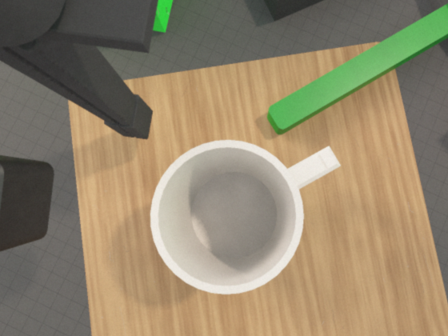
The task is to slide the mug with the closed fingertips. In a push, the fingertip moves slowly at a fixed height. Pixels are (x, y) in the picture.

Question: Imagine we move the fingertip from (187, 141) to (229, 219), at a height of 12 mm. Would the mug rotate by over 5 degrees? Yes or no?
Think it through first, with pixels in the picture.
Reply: In the picture, it goes mostly down.
The center of mass is at (240, 209).
The push's line passes left of the center of mass.
Pushing down, left of the center of mass, turns it counterclockwise.
Answer: Yes
